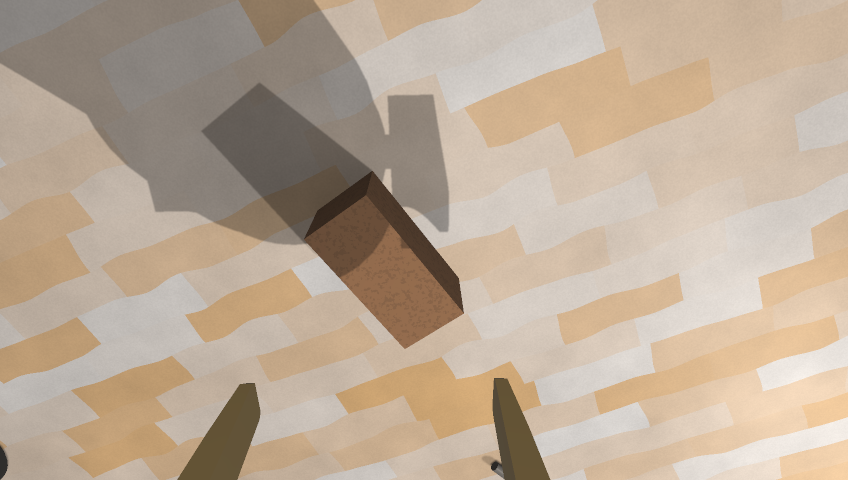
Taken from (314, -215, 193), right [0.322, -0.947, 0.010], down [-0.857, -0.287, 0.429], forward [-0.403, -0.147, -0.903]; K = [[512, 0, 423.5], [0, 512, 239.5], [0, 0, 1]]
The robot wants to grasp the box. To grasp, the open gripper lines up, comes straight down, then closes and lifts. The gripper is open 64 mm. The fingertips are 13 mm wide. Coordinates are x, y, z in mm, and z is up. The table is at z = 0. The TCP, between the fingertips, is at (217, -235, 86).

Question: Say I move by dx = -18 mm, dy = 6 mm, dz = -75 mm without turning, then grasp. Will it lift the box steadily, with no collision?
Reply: No

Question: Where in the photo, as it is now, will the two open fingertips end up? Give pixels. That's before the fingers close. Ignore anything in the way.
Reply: (286, 299) and (439, 296)

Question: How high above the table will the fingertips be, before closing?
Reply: 11 mm

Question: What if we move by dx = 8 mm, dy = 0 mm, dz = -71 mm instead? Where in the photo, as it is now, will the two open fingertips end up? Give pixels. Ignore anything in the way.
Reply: (312, 254) and (476, 251)

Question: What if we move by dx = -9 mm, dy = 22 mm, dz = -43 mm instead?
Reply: (225, 314) and (409, 310)

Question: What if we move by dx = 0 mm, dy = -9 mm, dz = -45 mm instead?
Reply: (318, 313) and (499, 309)
